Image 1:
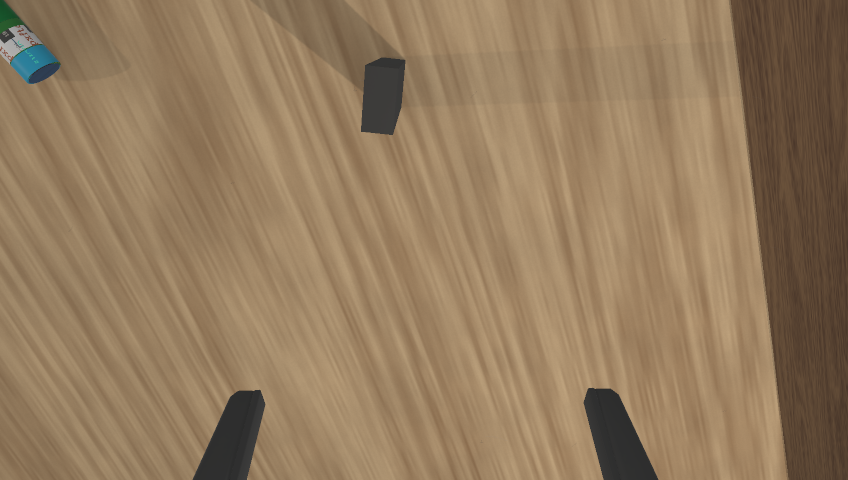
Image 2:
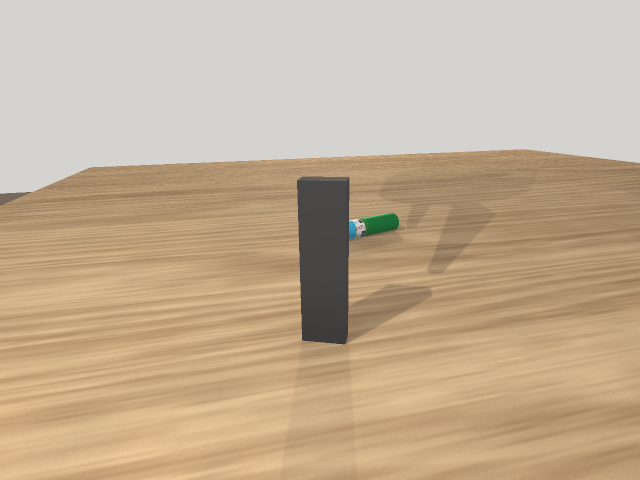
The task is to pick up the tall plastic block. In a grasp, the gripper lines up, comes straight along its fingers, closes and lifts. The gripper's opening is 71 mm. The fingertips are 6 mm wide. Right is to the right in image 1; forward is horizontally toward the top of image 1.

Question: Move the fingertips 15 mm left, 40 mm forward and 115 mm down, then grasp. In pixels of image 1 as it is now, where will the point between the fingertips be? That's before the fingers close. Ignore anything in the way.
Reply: (385, 130)

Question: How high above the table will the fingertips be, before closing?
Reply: 80 mm

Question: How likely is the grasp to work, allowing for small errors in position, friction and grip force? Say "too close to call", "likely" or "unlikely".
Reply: too close to call

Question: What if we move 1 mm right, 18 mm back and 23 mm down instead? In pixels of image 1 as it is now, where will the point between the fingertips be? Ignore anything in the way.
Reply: (429, 398)

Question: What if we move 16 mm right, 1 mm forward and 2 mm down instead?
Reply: (496, 385)

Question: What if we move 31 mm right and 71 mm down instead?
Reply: (515, 267)

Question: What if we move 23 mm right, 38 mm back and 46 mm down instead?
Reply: (493, 406)
